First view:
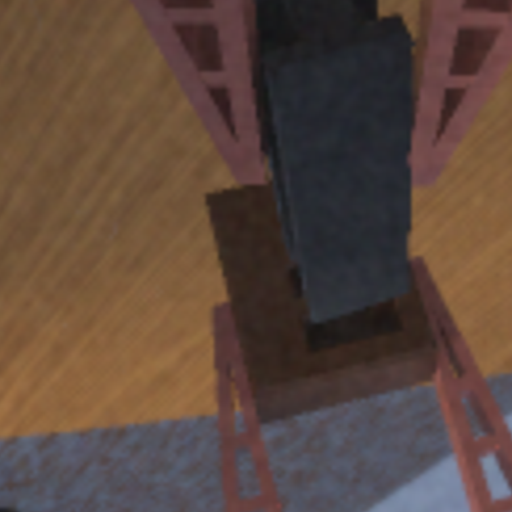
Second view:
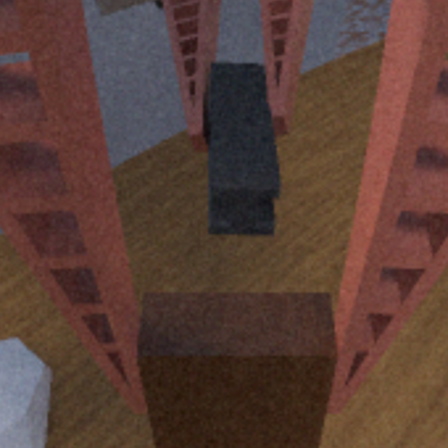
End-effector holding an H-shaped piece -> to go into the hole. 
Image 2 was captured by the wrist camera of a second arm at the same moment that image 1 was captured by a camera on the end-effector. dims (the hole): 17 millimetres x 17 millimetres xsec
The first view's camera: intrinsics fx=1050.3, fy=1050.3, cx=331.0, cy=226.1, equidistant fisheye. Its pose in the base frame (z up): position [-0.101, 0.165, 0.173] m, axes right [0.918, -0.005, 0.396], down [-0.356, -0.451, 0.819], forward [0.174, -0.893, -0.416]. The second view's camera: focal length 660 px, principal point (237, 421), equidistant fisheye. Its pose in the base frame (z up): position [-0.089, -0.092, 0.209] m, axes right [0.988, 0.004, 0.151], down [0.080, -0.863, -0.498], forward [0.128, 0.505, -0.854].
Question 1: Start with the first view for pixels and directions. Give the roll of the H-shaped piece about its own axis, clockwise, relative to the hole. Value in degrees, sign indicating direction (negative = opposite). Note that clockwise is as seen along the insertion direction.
-4

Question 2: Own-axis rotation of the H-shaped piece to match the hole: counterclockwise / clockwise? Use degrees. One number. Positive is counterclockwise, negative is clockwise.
-4

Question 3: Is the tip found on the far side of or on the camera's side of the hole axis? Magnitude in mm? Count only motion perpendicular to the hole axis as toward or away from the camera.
Camera's side, 8.6 mm

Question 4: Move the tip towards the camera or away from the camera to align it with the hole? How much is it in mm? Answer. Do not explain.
Away, 8.6 mm

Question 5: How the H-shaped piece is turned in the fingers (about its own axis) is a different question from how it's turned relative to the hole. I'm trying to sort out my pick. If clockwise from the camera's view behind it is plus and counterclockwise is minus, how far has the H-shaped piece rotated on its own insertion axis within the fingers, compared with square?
-19°

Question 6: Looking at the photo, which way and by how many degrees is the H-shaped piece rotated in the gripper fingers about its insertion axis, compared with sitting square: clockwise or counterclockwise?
counterclockwise, 19°
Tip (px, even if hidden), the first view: (345, 269)
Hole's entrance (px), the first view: (345, 296)
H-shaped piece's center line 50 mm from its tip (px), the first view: (326, 70)
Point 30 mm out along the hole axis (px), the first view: (344, 216)
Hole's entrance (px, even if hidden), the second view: (254, 337)
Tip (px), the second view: (244, 212)
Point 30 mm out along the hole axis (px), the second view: (252, 237)
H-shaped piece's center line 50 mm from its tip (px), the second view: (236, 102)
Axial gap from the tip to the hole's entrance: 28.9 mm
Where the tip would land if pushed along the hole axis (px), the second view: (245, 309)
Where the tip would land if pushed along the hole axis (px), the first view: (346, 340)
